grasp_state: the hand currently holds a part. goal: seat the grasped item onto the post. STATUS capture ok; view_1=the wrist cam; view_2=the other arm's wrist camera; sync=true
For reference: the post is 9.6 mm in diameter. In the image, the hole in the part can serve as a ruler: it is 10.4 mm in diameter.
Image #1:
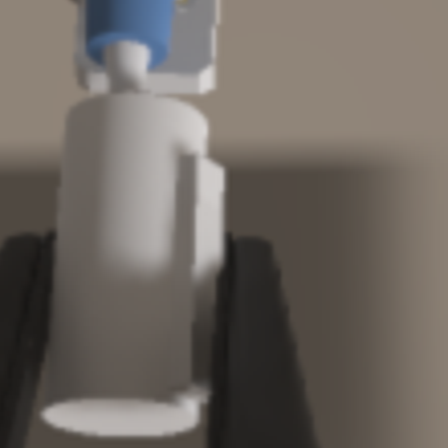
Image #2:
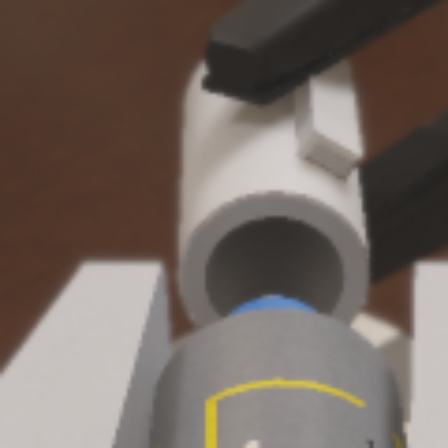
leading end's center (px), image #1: (136, 121)
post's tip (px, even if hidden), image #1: (123, 100)
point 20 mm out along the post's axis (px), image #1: (112, 285)
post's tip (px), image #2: (272, 311)
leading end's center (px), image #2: (274, 278)
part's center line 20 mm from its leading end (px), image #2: (269, 163)
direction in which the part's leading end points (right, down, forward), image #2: [0.10, 0.47, -0.88]
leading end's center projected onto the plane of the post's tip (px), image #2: (275, 294)
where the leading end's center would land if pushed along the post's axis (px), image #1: (137, 99)

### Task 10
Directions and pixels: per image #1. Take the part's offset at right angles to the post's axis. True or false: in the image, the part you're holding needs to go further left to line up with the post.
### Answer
True

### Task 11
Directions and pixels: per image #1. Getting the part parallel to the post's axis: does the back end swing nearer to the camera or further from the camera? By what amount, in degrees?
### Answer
0°

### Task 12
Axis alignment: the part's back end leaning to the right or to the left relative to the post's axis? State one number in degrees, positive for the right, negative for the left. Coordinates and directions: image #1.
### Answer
0
